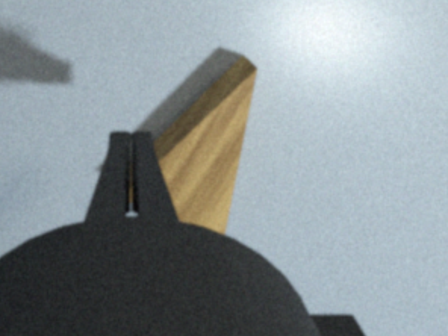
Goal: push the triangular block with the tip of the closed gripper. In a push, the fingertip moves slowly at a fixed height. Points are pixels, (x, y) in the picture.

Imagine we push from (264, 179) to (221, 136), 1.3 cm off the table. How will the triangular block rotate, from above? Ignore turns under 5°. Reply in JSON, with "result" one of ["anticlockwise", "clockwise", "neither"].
{"result": "anticlockwise"}
